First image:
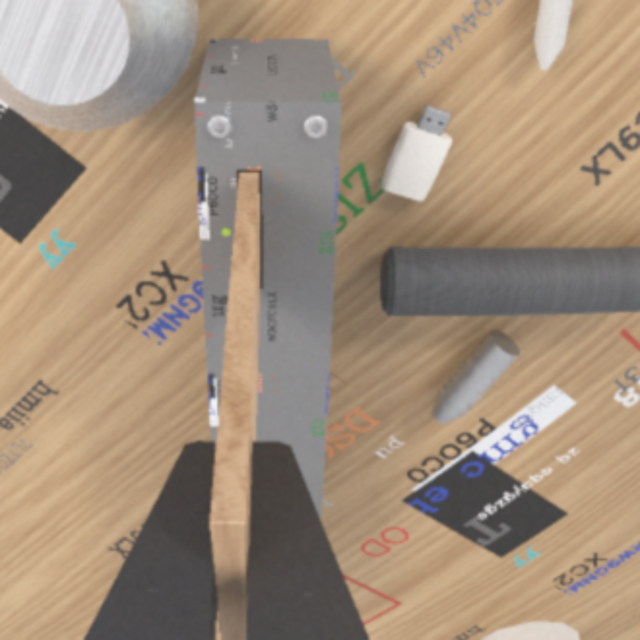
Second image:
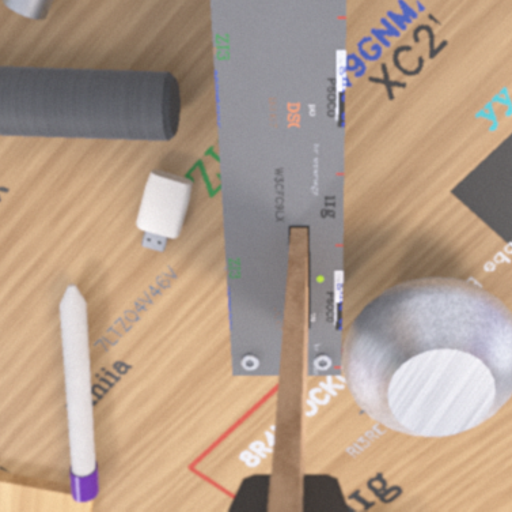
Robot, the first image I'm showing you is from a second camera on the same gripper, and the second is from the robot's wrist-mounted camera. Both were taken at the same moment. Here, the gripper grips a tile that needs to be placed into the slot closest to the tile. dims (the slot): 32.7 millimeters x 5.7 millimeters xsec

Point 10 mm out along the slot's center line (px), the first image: (249, 254)
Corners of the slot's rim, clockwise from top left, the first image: (236, 169), (262, 169), (262, 289), (239, 288)
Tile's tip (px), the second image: (299, 279)
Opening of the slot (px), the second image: (299, 278)
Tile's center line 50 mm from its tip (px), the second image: (294, 398)
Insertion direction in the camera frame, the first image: [0.00, -0.38, 0.92]
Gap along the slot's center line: 0 mm
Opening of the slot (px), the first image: (250, 231)
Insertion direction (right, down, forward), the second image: [0.00, -0.38, 0.93]
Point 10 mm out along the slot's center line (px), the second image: (298, 297)
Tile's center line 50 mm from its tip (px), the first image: (242, 369)
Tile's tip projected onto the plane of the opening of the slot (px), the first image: (250, 231)
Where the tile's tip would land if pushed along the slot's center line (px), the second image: (299, 278)
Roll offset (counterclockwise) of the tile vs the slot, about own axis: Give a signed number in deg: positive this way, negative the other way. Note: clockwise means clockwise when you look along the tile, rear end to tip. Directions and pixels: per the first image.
0.0
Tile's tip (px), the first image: (250, 231)
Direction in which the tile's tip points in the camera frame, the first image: [0.00, -0.38, 0.92]
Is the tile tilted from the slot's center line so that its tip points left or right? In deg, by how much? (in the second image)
Left, 0.2 degrees
